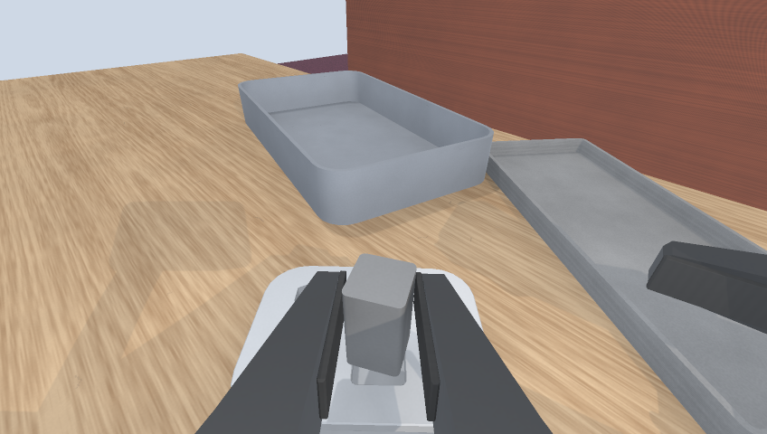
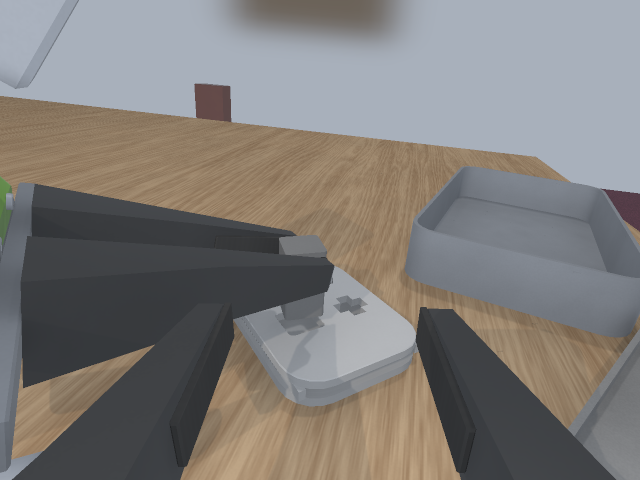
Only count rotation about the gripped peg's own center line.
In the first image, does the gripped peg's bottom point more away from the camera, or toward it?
Away
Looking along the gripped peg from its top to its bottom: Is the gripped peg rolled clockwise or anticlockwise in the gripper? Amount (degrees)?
15° clockwise
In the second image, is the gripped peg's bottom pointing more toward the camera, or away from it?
Away
